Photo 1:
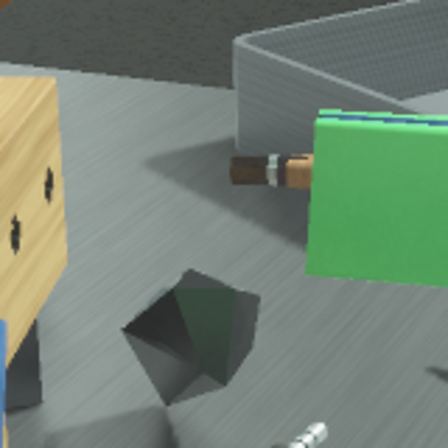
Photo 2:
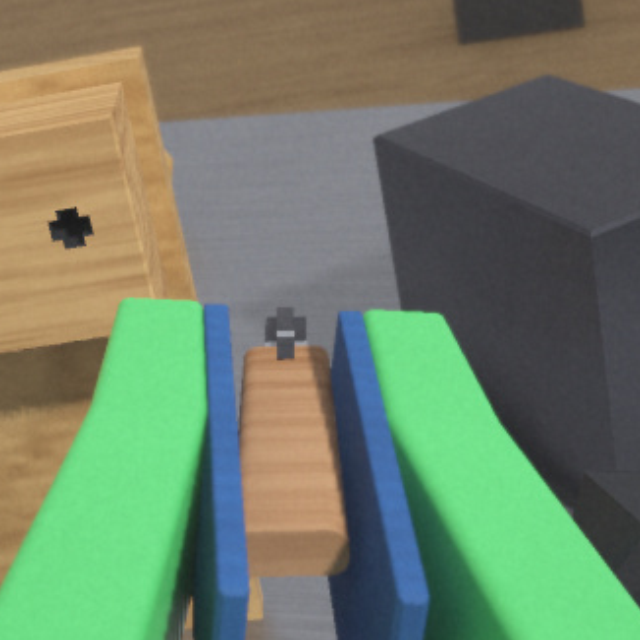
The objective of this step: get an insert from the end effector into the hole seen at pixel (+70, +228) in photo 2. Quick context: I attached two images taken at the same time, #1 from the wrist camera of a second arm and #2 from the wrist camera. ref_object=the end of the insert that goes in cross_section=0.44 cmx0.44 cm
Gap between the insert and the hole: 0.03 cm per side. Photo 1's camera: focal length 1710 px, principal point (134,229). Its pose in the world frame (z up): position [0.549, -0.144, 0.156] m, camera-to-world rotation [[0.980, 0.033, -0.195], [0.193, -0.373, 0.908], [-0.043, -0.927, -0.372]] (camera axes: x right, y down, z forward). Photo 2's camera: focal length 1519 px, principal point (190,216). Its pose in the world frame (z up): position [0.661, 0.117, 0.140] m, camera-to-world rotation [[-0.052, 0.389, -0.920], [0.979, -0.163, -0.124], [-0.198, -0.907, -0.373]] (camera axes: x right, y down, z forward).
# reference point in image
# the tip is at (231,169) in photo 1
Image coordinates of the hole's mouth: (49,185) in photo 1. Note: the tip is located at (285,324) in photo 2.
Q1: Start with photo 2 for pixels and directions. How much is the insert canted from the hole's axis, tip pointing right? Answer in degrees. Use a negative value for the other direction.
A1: 0.0

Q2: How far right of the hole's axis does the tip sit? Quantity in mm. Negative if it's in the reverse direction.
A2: 26.4

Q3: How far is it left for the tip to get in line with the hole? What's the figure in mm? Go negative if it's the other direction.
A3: 26.4

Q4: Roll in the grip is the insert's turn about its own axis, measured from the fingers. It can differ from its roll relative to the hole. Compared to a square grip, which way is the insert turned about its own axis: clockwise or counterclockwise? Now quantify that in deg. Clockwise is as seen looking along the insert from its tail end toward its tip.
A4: 7.0° counterclockwise

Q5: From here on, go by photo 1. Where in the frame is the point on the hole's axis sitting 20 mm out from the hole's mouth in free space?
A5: (186,189)

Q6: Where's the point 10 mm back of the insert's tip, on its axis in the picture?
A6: (295,170)

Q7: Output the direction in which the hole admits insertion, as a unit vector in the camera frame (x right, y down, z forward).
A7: [-0.98, -0.03, 0.19]

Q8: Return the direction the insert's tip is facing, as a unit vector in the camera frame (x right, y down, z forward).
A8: [-0.98, -0.03, 0.19]

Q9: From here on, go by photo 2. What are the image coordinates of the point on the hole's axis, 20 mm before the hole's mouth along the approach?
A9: (48,299)

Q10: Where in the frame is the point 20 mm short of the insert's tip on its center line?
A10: (287,417)

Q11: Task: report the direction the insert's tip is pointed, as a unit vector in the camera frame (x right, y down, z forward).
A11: [0.05, -0.39, 0.92]

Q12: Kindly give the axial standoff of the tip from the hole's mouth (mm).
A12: 22.6

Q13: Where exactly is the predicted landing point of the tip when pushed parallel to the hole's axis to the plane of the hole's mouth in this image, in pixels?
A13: (284,240)

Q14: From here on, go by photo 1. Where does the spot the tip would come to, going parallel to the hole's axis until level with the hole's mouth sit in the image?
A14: (90,165)

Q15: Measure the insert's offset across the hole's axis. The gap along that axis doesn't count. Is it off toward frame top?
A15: Yes

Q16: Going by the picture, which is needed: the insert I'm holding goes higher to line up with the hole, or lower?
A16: lower
